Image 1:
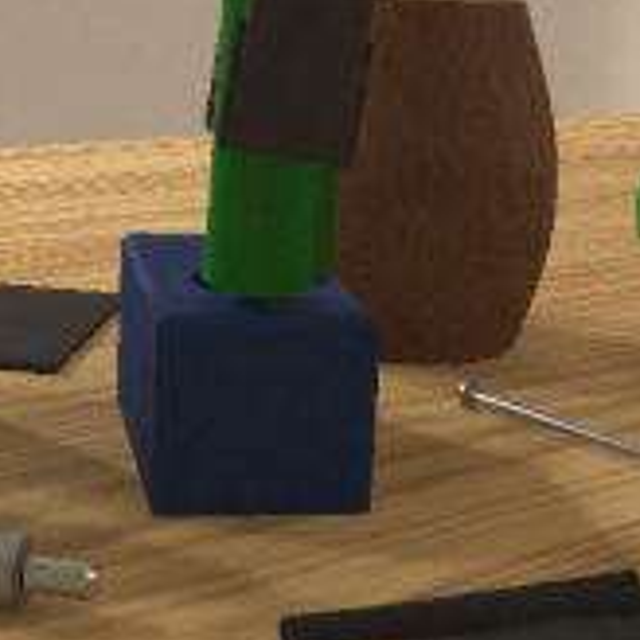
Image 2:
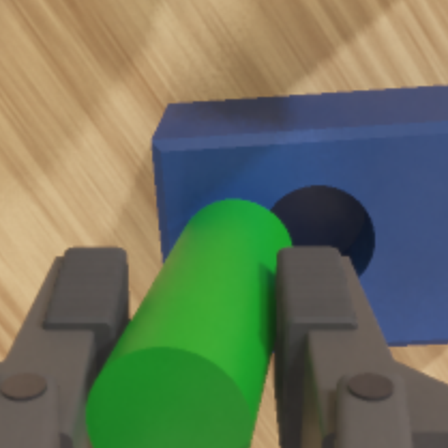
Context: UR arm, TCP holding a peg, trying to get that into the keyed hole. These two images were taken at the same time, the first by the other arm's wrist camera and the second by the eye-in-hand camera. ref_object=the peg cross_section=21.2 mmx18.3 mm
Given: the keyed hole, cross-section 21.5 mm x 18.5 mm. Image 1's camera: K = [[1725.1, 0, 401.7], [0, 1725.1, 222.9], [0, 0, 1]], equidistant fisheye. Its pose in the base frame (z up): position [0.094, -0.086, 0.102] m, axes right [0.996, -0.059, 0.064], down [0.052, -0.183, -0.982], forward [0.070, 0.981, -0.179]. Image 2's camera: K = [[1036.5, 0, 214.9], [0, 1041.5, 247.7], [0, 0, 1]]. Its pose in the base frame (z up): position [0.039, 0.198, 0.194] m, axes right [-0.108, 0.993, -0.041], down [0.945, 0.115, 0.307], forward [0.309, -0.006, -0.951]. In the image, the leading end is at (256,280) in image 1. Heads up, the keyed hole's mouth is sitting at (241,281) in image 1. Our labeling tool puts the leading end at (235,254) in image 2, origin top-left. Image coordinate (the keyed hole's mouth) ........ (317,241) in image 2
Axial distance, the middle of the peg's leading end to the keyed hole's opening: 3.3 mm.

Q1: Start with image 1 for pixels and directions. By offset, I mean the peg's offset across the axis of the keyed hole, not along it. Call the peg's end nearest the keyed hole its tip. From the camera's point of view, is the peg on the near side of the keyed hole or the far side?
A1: The near side.
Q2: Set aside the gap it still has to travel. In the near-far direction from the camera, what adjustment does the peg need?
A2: Move it farther from the camera.
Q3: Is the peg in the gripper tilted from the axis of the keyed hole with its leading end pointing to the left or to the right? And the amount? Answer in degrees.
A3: left, 1°
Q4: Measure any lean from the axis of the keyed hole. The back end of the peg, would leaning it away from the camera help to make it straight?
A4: Yes
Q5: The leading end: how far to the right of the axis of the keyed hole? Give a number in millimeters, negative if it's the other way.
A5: +2.6
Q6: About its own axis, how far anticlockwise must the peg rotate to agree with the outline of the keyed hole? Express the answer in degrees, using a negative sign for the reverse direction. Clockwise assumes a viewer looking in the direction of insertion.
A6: +4
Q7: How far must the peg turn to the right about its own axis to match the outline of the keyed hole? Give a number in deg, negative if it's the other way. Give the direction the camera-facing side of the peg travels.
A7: +4
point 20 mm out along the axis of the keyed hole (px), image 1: (247,170)
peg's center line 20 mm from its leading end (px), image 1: (265,166)
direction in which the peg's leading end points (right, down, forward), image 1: [-0.09, 0.96, 0.28]
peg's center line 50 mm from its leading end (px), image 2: (179,397)
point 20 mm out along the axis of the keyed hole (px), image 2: (324,283)
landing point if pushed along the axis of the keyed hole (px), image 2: (236,248)
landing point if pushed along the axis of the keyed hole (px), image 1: (255,298)
